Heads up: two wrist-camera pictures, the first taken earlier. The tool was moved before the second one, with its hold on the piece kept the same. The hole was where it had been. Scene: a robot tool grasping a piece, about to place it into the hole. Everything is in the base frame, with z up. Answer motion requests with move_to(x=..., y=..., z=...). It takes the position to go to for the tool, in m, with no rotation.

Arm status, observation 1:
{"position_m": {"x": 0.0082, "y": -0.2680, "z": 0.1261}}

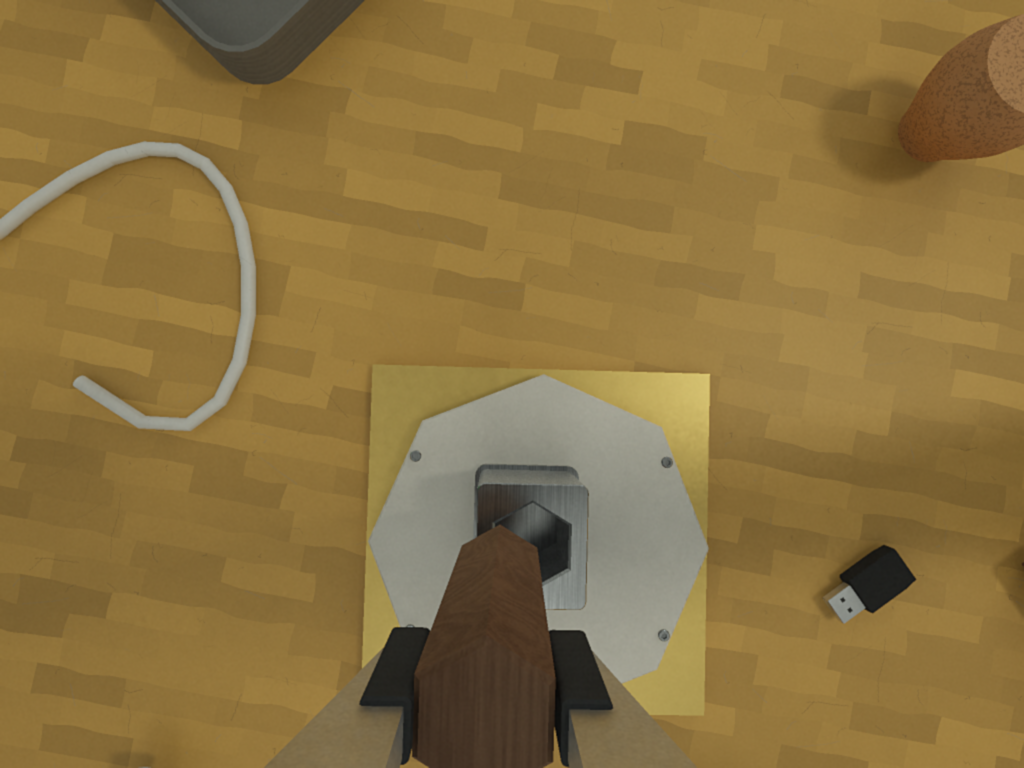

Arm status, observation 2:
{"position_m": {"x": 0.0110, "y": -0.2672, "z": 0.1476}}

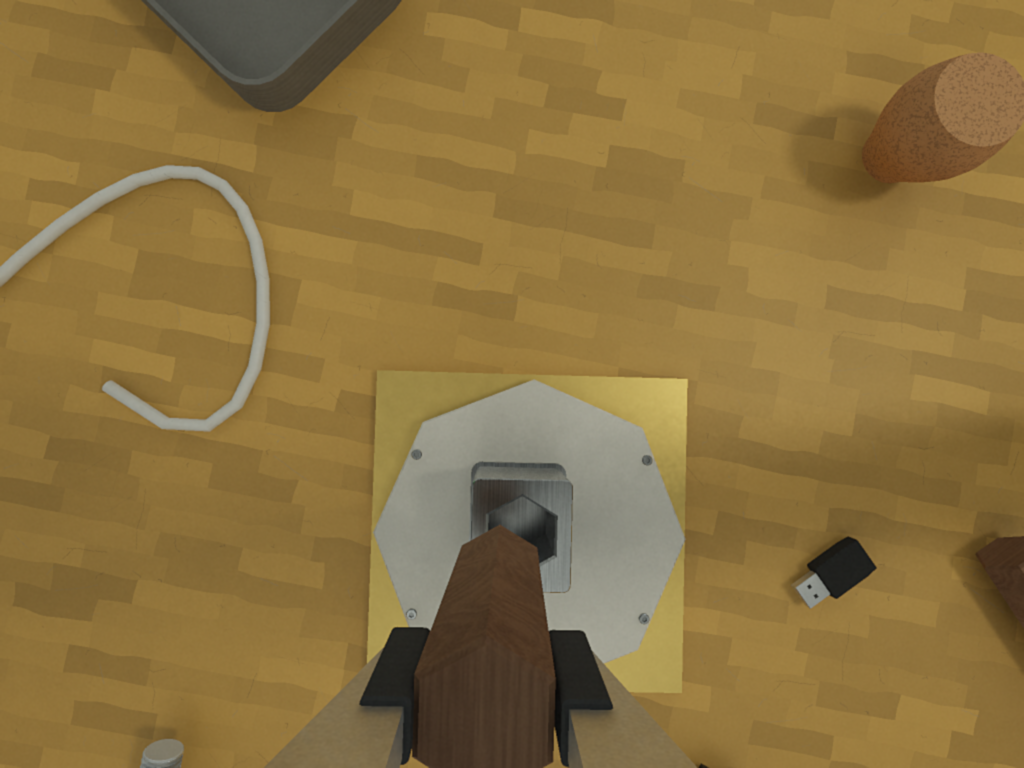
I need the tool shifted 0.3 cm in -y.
move_to(x=0.0110, y=-0.2702, z=0.1476)
